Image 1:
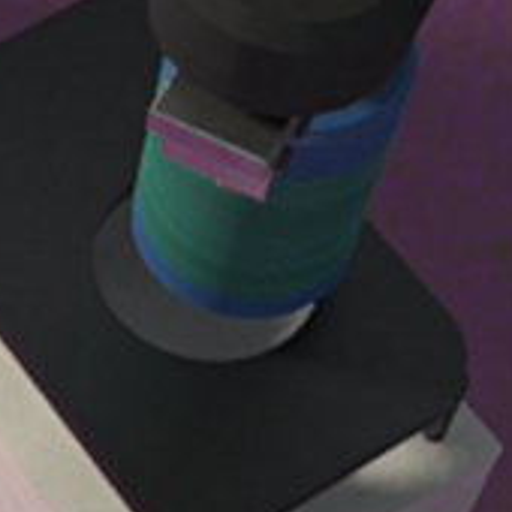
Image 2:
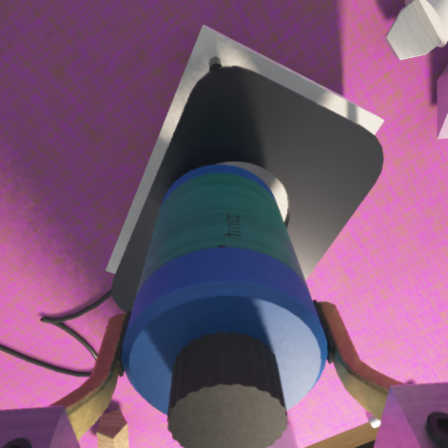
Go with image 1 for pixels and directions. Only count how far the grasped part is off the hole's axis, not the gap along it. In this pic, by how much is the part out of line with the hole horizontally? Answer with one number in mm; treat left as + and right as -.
-5 mm
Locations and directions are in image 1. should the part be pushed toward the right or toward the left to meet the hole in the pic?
toward the left
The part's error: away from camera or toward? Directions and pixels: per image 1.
Away from the camera.
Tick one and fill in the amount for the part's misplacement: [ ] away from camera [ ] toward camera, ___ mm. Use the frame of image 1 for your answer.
Away from camera, 5 mm
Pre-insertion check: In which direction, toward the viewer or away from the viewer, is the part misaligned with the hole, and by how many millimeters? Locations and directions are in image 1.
Away from the viewer, 5 mm
